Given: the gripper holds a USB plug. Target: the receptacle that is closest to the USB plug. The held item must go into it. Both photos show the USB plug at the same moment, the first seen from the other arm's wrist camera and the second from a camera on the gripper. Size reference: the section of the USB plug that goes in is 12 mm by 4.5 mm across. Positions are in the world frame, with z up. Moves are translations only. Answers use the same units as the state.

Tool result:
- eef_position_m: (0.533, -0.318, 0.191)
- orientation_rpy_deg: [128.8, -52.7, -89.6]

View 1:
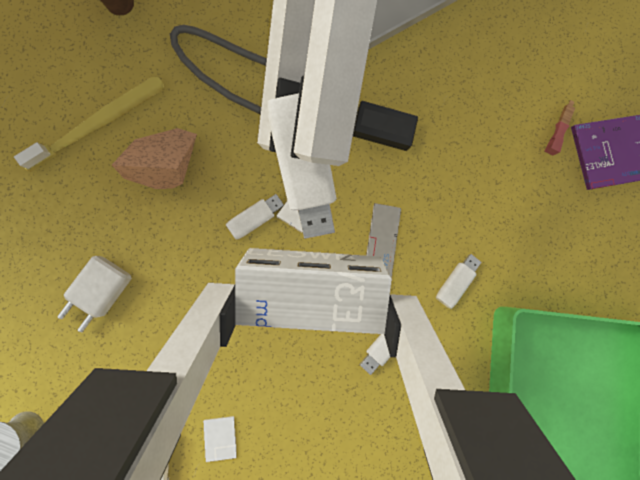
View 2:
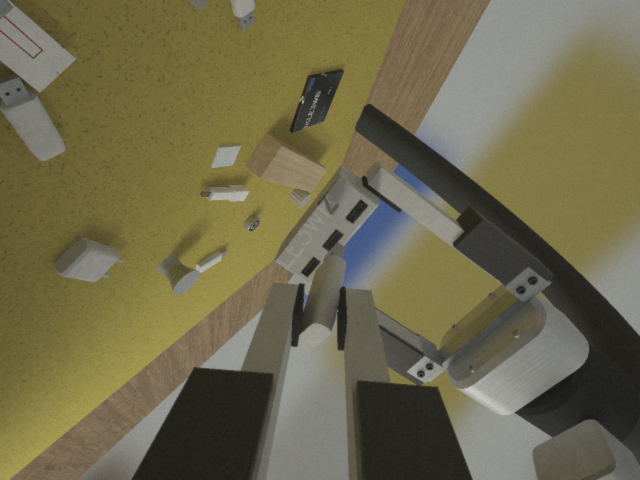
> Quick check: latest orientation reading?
[128.8, -52.7, -89.6]
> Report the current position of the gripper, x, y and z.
(0.533, -0.318, 0.191)
